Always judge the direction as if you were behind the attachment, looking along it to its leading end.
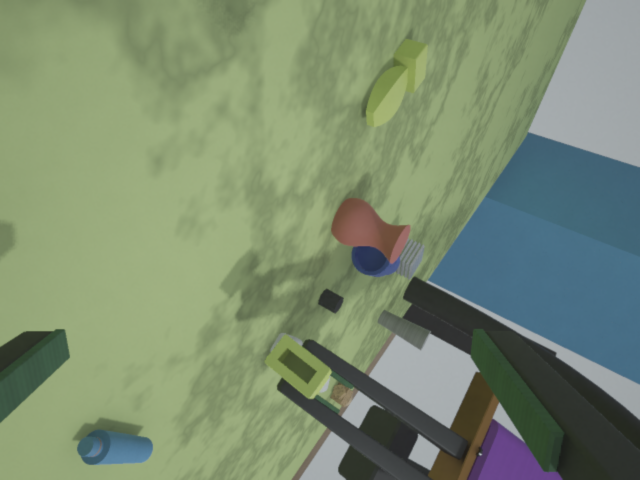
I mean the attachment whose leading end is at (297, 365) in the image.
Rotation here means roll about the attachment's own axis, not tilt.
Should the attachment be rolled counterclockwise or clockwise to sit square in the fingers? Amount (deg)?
5 degrees clockwise
